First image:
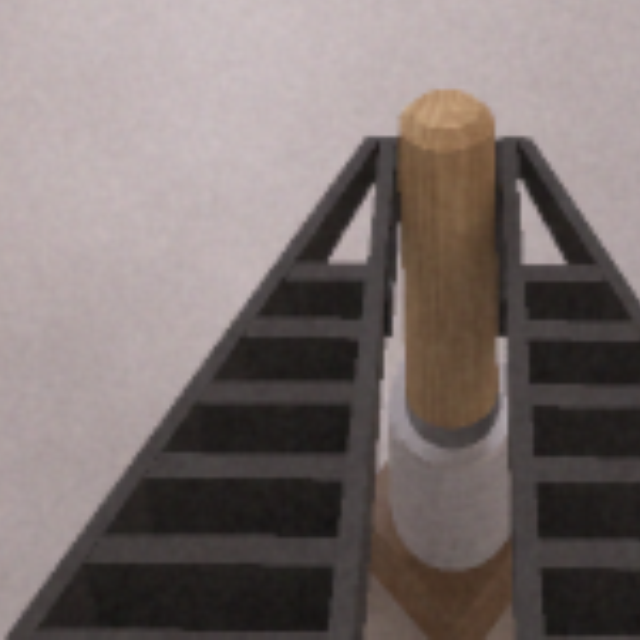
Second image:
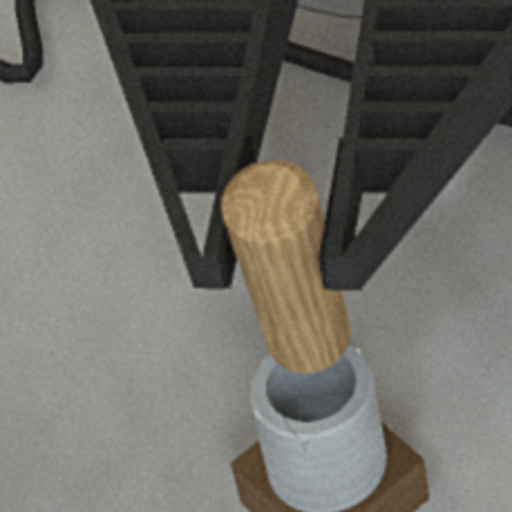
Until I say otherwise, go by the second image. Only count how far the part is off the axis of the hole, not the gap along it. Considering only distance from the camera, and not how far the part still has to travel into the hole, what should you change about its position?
Move it closer to the camera

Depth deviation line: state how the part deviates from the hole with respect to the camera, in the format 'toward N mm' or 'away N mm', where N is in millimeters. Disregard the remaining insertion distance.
away 3 mm

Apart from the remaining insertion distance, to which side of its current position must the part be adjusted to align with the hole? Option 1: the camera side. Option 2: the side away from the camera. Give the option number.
1

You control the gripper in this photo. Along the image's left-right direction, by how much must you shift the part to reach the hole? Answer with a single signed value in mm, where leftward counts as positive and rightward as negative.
+1 mm

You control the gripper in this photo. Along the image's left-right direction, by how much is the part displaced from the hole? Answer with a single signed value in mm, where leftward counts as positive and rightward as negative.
-1 mm

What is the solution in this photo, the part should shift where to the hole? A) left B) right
A

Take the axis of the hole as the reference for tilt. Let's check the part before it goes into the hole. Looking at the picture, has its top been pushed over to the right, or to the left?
Left

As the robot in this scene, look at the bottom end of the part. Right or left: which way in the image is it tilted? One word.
right

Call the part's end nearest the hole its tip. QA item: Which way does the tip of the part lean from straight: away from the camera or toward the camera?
The tip leans 11° away from the camera.
